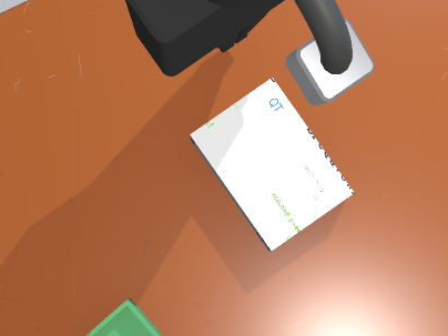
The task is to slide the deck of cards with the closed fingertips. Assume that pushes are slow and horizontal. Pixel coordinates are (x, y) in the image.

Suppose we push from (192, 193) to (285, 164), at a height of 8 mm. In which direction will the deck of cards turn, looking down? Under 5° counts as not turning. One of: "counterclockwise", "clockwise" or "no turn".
no turn
